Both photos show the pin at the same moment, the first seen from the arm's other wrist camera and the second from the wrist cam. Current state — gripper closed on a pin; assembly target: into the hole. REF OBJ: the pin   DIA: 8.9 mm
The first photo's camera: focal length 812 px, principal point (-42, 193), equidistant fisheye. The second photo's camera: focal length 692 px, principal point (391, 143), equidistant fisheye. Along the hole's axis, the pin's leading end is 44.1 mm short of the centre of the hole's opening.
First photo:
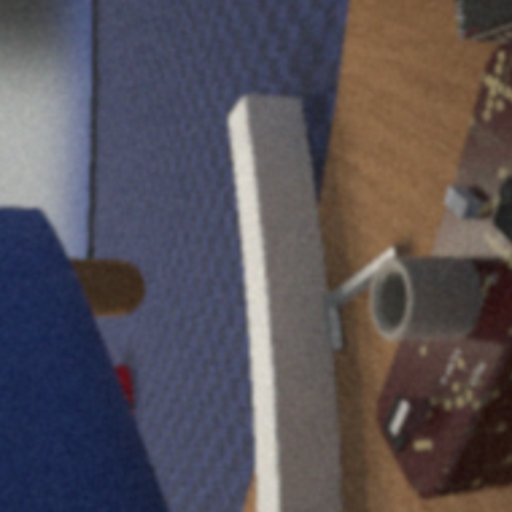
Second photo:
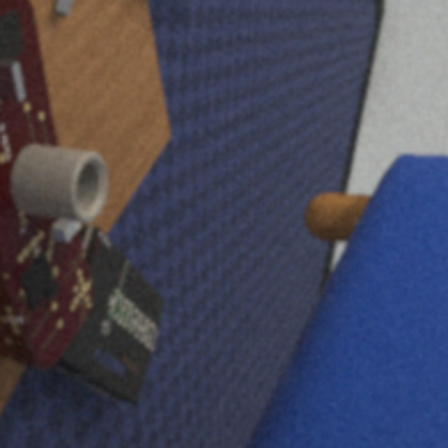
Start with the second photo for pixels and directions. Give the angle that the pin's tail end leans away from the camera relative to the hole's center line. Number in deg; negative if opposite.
2
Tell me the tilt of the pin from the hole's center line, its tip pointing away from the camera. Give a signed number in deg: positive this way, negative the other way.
-2
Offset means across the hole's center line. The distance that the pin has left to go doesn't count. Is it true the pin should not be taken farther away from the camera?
Yes
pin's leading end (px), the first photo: (144, 288)
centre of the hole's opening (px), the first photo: (389, 298)
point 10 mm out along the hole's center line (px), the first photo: (340, 299)
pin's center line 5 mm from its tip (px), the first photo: (113, 287)
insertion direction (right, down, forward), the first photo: [1.00, 0.03, 0.02]
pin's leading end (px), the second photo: (305, 216)
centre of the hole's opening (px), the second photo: (91, 187)
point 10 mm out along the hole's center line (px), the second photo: (134, 194)
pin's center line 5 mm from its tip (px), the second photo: (332, 217)
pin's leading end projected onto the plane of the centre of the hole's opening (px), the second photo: (96, 188)
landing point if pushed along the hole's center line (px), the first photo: (387, 288)
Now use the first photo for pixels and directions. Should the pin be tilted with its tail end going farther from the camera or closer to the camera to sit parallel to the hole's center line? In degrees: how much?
5° closer
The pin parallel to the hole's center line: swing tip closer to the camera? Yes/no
no
